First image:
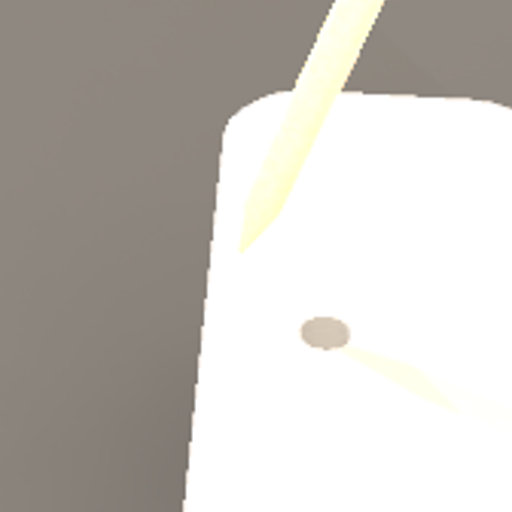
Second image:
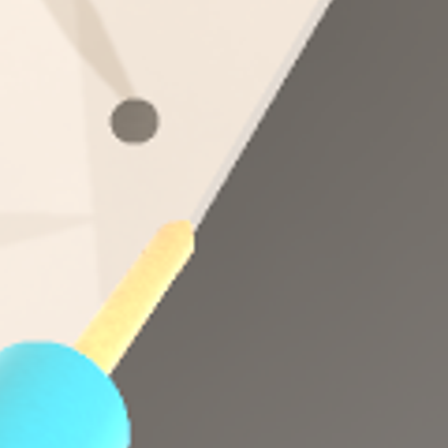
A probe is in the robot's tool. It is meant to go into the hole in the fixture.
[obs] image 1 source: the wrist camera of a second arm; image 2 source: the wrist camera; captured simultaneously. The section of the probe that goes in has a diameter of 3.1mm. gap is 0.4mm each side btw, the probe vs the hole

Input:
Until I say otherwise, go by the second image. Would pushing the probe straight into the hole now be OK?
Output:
Not yet. Tilt the probe's back end 17° to the right and 10° further from the camera, pivoting on its tip. Shift the probe 2.3 mm to the left and 7.7 mm nearer to the camera. Then slide it straight in.
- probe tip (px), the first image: (240, 250)
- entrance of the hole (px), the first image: (325, 333)
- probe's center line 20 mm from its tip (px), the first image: (341, 38)
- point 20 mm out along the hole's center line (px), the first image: (341, 117)
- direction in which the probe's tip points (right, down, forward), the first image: [-0.35, 0.77, 0.54]
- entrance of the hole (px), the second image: (134, 121)
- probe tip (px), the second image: (188, 222)
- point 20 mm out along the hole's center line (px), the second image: (157, 226)
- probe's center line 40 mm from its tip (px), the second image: (49, 417)
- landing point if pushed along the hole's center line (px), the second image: (182, 201)
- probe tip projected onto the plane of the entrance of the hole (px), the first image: (239, 292)
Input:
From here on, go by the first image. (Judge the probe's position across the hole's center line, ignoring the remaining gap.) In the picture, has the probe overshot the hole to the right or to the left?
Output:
It has overshot to the left.
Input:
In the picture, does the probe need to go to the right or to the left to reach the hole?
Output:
It needs to go to the right.
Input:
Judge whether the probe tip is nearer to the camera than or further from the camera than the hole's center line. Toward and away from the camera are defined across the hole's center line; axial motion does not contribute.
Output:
further
